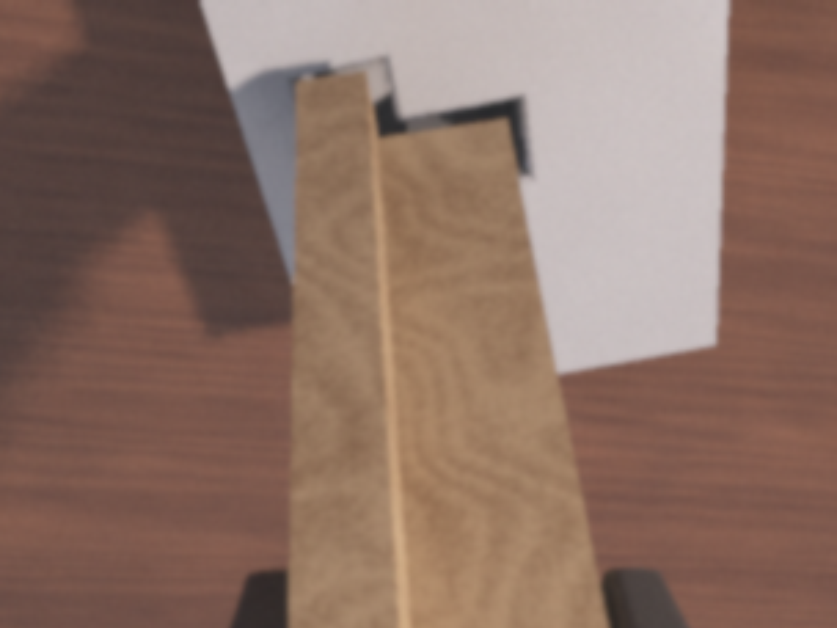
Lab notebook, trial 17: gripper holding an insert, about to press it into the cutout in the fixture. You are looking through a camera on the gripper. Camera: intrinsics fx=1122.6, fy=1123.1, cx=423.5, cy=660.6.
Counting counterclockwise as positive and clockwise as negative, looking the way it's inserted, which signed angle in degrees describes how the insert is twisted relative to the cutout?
-3°
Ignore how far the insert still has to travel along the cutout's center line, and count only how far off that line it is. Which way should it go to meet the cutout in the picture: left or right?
Right
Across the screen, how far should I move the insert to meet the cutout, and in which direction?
1.8 mm to the right
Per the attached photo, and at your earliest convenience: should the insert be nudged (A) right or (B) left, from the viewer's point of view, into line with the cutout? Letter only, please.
A
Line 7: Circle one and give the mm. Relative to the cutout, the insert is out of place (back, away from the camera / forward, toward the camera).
Forward, toward the camera, 6.6 mm
